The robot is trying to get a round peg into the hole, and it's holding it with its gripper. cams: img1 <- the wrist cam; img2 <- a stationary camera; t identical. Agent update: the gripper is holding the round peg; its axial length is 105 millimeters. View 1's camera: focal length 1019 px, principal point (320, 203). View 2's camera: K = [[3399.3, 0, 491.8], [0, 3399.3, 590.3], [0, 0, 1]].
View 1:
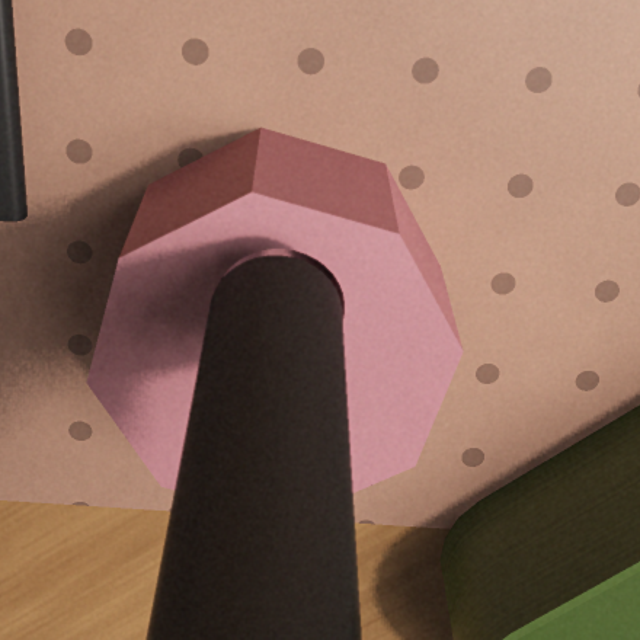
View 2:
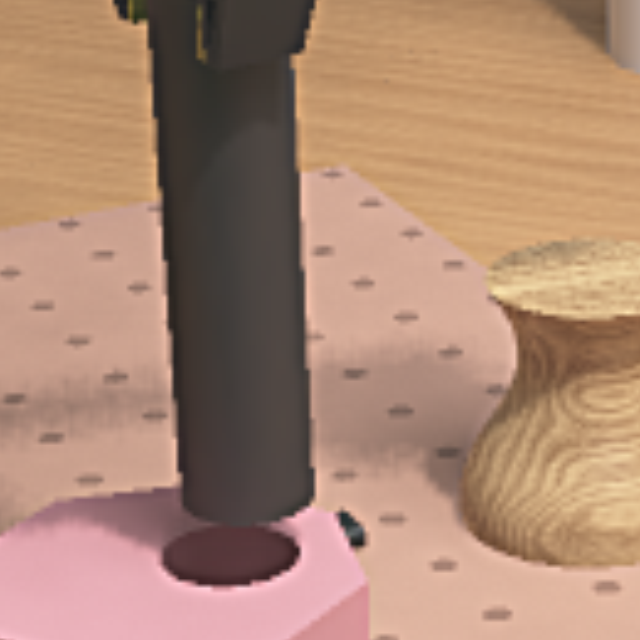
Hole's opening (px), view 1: (279, 308)
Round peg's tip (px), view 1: (276, 315)
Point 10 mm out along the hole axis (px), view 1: (277, 332)
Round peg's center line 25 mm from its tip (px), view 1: (271, 384)
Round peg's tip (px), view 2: (247, 496)
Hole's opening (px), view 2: (230, 555)
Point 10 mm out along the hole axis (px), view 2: (227, 509)
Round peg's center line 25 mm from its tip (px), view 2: (240, 379)
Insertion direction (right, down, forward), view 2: [0.02, 0.89, 0.46]
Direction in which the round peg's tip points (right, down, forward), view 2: [0.02, 0.89, 0.46]
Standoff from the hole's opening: 12 mm
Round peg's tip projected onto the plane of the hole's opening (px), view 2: (250, 548)
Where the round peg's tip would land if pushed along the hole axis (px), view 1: (277, 288)

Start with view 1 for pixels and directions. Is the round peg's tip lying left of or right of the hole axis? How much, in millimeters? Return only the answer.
1 mm left

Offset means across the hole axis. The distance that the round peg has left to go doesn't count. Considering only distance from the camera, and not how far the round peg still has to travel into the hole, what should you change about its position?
Move it farther from the camera

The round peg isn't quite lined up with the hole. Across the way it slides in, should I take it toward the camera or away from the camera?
away

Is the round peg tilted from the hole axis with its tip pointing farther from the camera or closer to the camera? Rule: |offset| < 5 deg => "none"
none
